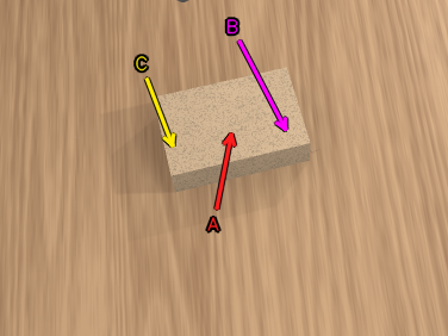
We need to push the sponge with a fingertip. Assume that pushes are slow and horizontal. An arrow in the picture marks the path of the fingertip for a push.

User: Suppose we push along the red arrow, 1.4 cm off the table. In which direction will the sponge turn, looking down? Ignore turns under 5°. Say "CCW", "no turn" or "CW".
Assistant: no turn

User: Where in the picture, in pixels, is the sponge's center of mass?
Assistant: (231, 129)

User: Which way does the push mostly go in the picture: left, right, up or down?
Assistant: up
